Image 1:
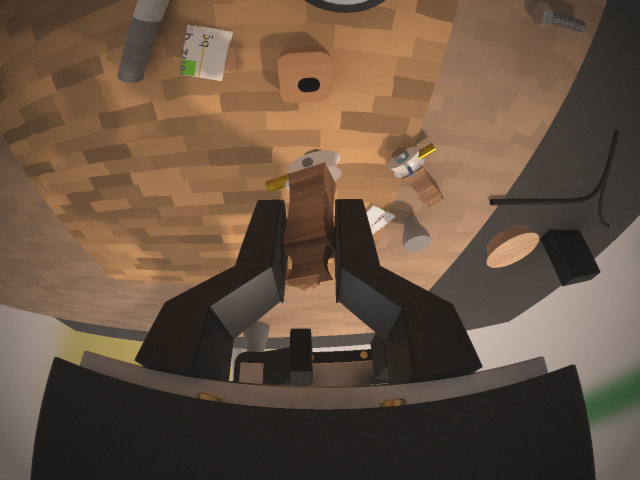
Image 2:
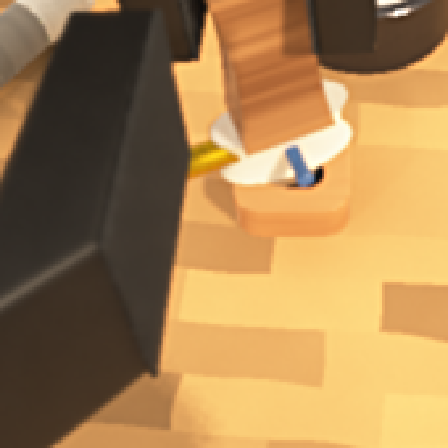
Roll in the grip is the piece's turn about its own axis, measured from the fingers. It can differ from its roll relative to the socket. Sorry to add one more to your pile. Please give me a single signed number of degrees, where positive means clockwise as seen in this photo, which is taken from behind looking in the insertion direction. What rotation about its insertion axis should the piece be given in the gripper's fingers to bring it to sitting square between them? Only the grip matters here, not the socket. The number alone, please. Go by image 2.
21

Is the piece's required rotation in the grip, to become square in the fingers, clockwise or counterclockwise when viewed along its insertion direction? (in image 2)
Clockwise

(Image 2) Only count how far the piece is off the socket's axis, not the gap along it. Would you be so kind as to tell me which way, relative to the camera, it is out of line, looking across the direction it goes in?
Toward the camera

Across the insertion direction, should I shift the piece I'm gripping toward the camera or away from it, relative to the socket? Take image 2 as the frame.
I should shift it away from the camera.

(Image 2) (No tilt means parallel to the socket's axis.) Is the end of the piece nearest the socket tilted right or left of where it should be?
right

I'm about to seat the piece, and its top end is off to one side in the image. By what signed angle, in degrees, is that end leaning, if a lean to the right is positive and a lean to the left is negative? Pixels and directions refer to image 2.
-4°

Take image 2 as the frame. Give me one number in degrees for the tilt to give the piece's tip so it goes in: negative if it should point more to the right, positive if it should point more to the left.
+4°

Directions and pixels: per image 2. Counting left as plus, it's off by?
1.7 mm

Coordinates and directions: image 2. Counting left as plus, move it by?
-1.7 mm

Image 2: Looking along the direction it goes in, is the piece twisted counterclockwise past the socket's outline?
Yes.

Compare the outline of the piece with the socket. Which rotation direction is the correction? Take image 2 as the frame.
Clockwise
